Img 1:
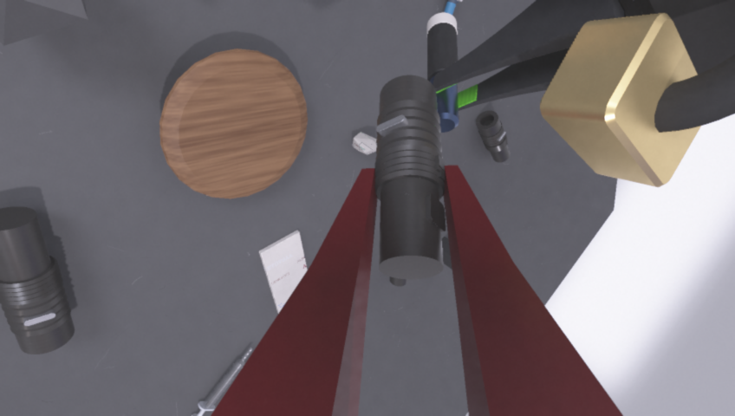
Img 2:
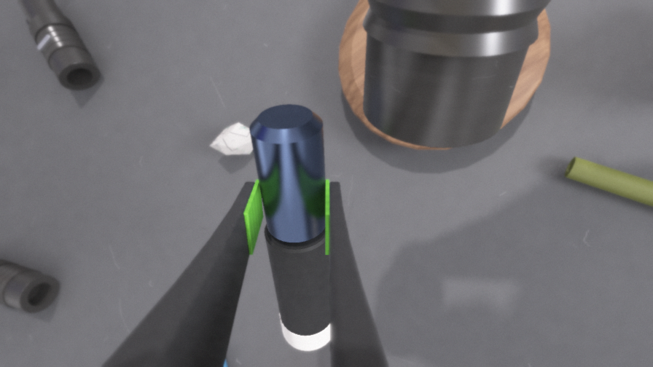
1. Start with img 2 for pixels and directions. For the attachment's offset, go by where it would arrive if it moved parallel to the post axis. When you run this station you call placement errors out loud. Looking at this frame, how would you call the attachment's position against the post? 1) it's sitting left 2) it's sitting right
2
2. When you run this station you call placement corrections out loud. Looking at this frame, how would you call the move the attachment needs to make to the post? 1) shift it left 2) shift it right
1
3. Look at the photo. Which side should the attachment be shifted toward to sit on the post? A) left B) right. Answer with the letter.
A
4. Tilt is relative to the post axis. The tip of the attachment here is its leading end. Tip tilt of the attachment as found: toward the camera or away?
As found, the tip is tilted 4° away from the camera.
